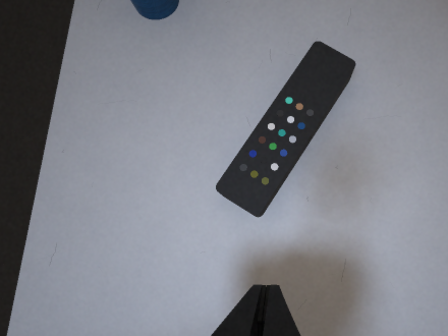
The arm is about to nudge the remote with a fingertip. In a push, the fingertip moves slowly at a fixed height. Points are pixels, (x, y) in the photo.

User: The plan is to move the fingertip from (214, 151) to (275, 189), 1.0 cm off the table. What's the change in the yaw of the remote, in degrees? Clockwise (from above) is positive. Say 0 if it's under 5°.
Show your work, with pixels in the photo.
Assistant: In the photo, it goes mostly right.
The center of mass is at (288, 128).
The push's line passes below the center of mass.
Pushing right, below the center of mass, turns it counterclockwise.
Answer: -32
